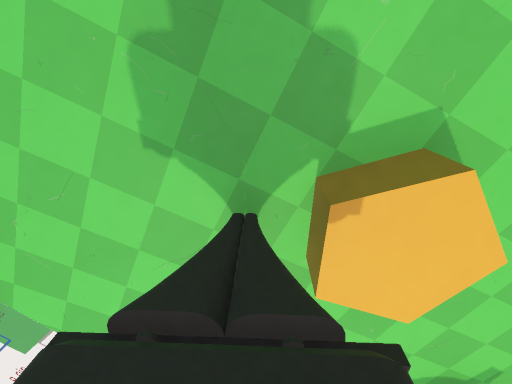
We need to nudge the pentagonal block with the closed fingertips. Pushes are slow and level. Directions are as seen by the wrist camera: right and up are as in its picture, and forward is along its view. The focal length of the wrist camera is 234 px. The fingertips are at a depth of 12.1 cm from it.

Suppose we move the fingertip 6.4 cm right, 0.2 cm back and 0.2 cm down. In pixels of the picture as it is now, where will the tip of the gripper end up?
(369, 226)

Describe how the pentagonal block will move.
It slides along with almost no turn.

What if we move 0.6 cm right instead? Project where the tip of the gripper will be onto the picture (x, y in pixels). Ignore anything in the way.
(257, 221)

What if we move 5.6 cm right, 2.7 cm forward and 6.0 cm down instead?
(335, 310)

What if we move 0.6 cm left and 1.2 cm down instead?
(233, 244)
